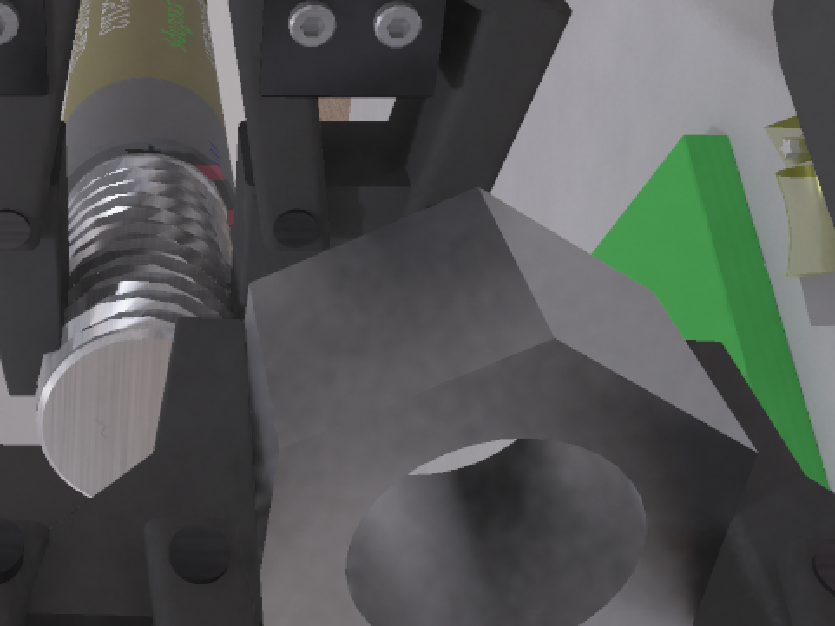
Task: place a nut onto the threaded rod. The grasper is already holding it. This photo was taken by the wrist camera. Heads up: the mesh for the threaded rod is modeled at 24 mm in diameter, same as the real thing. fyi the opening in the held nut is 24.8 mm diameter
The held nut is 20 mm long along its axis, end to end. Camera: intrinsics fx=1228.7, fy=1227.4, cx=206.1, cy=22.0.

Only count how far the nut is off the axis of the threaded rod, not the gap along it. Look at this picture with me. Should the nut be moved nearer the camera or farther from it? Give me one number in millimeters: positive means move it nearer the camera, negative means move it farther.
-7.8 mm
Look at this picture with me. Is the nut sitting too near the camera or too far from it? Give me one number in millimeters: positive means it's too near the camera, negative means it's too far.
+7.8 mm
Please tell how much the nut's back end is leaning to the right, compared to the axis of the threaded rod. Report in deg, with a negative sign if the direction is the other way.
1
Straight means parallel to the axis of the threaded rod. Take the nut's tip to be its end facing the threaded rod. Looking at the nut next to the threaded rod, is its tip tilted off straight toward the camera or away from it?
Its tip is tilted off toward the camera.
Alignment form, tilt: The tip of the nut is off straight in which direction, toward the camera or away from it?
The tip is off straight by 7° toward the camera.
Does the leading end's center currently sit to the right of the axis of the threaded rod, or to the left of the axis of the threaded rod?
right
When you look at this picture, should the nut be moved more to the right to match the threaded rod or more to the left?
left
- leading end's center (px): x=434, y=379
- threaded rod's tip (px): x=144, y=425
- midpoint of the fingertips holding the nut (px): x=440, y=375
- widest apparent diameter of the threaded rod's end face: 204 px
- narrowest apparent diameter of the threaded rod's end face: 168 px
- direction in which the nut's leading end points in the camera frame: [-0.08, -0.43, 0.90]
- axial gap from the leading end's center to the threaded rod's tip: 10.8 mm
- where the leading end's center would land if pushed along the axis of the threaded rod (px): x=411, y=316
